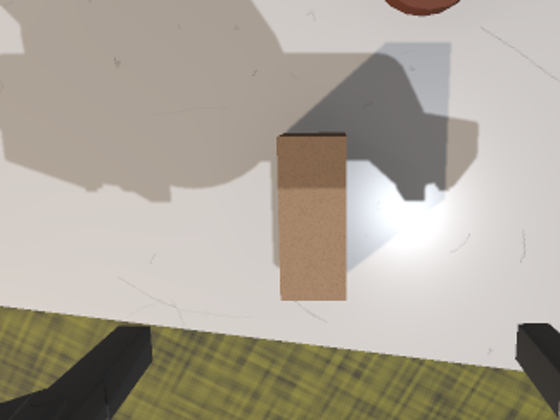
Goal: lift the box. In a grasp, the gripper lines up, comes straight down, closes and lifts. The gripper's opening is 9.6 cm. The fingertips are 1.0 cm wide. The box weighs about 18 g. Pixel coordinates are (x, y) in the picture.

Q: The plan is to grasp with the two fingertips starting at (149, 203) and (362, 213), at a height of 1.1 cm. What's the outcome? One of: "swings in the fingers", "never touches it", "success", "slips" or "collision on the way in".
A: success
